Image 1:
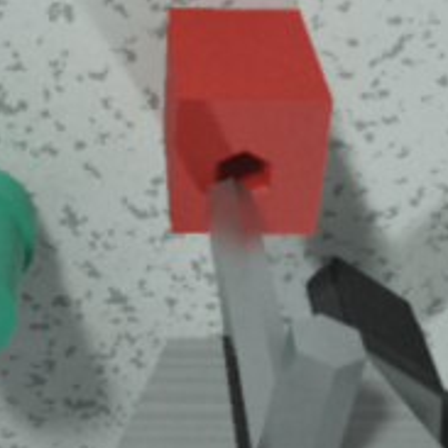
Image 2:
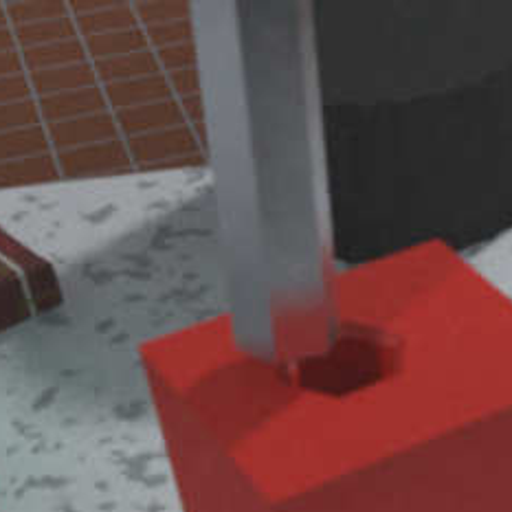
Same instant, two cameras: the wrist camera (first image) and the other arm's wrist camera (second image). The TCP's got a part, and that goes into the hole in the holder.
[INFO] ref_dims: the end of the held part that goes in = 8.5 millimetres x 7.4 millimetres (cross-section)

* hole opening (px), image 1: (242, 176)
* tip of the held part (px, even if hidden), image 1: (227, 197)
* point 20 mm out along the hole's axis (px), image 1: (257, 252)
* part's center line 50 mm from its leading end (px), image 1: (268, 409)
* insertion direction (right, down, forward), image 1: [-0.01, -0.50, 0.87]
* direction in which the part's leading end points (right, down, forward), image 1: [-0.01, -0.42, 0.91]
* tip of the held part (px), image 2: (288, 342)
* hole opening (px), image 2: (342, 358)
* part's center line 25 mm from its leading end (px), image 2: (255, 35)
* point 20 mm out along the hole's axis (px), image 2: (301, 127)
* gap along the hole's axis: 1.5 mm
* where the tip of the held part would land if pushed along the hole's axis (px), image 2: (291, 358)
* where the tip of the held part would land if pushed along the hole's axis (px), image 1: (227, 191)

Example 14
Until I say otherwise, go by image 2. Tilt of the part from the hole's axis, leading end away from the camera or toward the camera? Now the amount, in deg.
toward, 2°

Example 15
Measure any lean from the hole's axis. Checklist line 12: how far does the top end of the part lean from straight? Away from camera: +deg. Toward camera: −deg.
2°

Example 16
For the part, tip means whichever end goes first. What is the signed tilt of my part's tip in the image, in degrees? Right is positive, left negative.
-4°

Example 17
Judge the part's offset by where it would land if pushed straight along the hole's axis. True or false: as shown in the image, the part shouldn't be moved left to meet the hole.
True

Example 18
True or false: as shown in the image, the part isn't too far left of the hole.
False

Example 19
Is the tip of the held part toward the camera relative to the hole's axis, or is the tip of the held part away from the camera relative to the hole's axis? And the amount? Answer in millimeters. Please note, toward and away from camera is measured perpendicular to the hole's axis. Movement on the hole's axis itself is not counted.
away, 1.2 mm

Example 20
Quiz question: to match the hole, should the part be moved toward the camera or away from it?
Toward it

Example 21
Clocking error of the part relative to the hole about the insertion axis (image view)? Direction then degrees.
CW 7 deg

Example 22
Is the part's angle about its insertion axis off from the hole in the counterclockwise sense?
No.

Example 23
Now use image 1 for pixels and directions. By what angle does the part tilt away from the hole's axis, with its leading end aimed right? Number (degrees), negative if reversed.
-1

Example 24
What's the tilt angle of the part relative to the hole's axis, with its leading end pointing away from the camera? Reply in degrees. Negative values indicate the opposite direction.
+5

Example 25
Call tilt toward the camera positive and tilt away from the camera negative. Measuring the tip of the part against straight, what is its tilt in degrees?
-5°

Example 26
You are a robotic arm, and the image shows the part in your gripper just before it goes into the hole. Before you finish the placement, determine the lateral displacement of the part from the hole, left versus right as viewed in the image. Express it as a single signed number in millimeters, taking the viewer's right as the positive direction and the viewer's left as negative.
-3.1 mm

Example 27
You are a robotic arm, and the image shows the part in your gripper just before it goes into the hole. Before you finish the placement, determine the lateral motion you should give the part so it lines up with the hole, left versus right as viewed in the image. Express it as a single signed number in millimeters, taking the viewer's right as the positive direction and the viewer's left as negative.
+3.1 mm
